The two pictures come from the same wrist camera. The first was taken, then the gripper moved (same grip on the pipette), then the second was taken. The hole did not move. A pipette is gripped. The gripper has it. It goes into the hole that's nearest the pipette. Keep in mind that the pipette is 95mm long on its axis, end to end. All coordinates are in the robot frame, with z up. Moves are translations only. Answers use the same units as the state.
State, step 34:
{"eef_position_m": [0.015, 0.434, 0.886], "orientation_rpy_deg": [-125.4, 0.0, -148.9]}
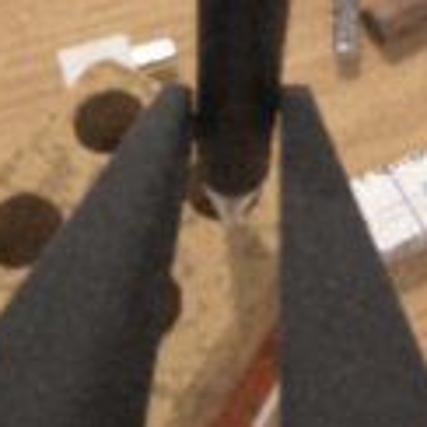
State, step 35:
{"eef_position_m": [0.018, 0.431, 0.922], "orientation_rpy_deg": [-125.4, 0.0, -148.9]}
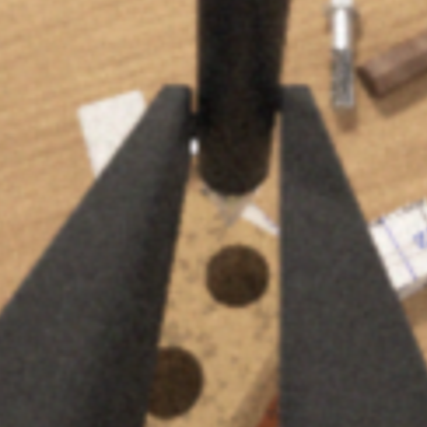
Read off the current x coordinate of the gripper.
0.018
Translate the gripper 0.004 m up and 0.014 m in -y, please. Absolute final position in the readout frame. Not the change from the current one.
[0.018, 0.417, 0.926]
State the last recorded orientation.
[-125.4, 0.0, -148.9]
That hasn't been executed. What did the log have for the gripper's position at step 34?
[0.015, 0.434, 0.886]
